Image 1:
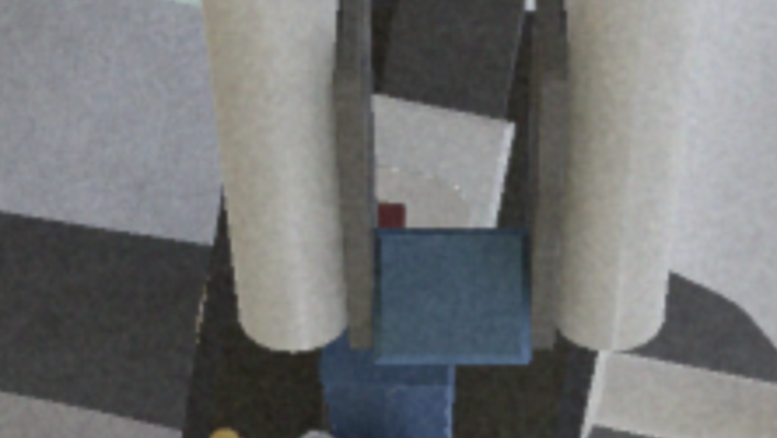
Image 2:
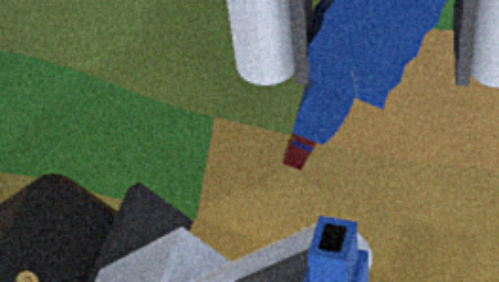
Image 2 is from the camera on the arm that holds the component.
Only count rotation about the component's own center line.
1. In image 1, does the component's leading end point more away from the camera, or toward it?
Toward
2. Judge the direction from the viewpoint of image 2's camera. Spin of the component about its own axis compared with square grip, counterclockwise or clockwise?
Clockwise
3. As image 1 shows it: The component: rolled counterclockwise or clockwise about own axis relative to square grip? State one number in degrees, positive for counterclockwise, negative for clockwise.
10
